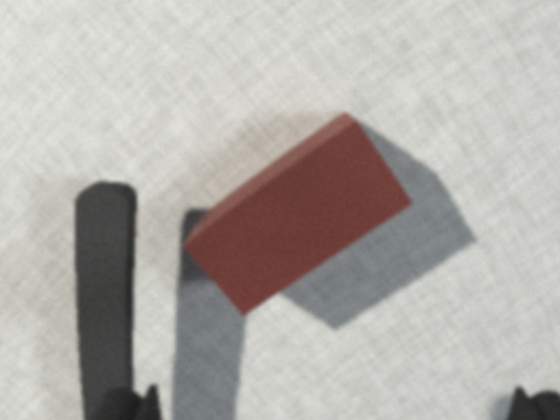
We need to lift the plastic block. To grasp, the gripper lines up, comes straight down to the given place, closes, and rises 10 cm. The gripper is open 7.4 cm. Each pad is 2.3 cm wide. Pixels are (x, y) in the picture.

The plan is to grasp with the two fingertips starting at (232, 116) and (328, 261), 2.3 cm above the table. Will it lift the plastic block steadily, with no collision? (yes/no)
yes
